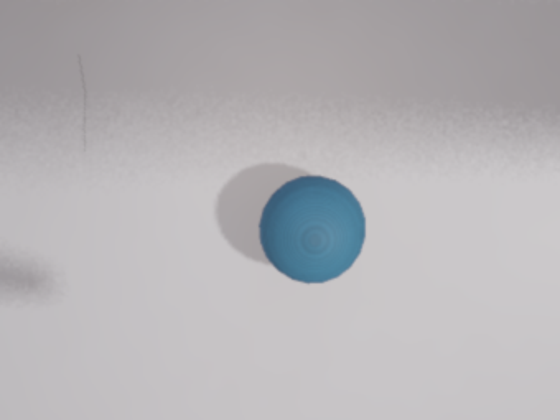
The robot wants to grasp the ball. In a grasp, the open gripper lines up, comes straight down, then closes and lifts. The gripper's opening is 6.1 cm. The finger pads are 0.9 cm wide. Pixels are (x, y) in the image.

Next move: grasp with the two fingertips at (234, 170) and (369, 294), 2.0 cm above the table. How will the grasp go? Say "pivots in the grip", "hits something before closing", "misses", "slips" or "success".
success
